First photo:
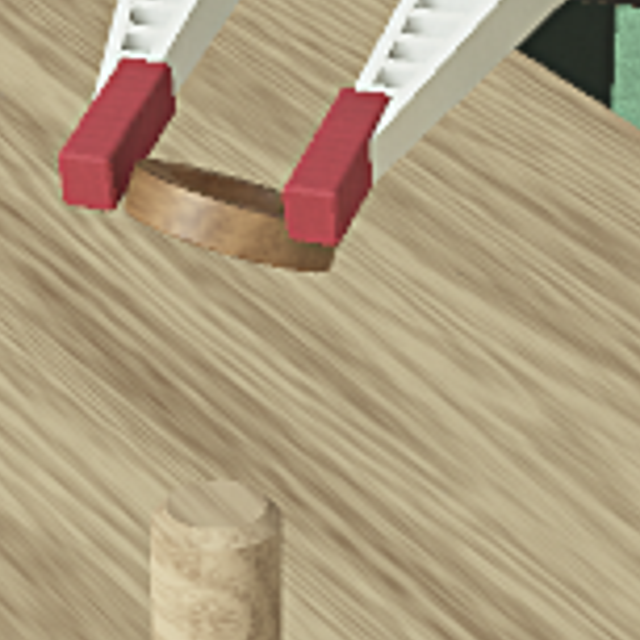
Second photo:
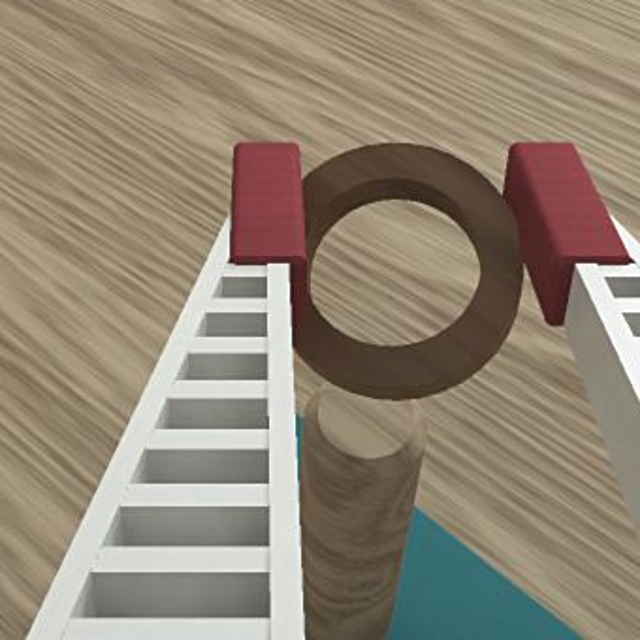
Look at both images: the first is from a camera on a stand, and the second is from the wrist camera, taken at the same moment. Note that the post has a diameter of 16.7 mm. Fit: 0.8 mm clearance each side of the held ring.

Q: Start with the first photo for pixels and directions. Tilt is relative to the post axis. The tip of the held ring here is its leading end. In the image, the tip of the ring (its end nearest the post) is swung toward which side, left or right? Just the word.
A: left
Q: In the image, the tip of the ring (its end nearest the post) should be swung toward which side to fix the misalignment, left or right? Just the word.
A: right
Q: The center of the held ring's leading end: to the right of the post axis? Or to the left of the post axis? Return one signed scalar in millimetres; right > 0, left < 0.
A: 1.8
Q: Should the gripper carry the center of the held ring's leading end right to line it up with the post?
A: no
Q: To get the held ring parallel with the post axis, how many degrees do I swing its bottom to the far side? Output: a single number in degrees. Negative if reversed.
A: 17
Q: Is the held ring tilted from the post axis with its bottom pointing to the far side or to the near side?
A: near side
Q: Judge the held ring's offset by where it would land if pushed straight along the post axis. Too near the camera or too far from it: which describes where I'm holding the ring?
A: Too far from it.
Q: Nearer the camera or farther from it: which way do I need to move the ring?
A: Nearer the camera.
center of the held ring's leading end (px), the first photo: [226, 238]
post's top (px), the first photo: [215, 504]
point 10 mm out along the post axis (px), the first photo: [214, 434]
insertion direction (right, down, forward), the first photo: [0.02, 0.85, 0.52]
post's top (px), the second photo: [365, 415]
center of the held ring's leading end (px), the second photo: [394, 277]
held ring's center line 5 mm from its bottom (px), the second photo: [391, 262]
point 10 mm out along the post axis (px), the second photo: [371, 370]
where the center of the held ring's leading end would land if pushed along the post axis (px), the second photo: [371, 452]
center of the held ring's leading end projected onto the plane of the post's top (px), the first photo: [229, 483]
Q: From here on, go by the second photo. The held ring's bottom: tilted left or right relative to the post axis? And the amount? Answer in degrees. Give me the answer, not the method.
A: 6° right
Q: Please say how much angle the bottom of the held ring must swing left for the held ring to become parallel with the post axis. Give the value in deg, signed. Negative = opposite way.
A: 6
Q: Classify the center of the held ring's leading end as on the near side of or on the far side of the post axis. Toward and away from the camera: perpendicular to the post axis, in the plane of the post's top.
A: near side
